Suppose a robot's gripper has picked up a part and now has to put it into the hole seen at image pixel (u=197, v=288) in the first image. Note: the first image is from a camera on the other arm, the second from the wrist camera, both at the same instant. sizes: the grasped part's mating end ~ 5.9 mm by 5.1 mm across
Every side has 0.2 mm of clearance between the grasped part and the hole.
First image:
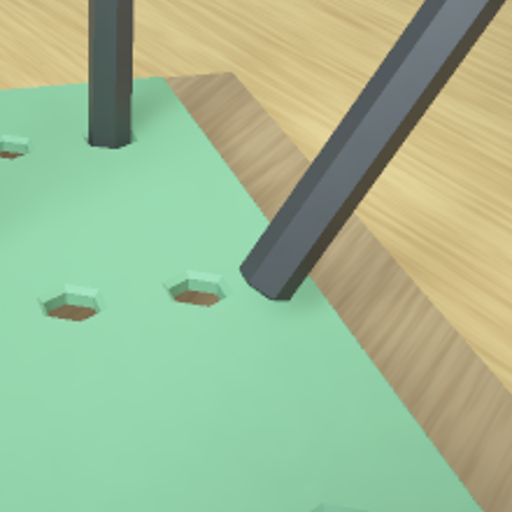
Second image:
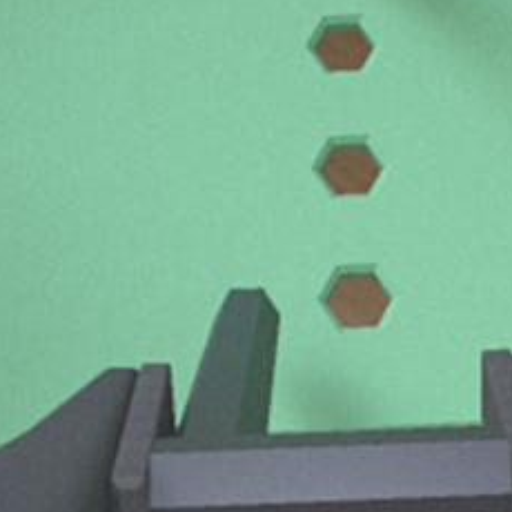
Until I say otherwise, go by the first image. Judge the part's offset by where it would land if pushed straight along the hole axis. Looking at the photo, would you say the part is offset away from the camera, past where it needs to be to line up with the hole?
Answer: No

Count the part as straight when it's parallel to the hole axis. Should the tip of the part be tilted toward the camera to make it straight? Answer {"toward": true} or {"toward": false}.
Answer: {"toward": false}

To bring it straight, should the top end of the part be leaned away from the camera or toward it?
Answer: Lean it 11.7 degrees toward the camera.

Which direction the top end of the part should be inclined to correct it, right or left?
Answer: It should be inclined to the left.

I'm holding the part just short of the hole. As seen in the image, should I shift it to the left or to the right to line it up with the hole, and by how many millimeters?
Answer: To the left, 6.5 mm

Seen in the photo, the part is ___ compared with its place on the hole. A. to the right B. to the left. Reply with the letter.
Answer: A

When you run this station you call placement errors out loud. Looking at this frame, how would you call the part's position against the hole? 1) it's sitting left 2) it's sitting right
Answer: 2
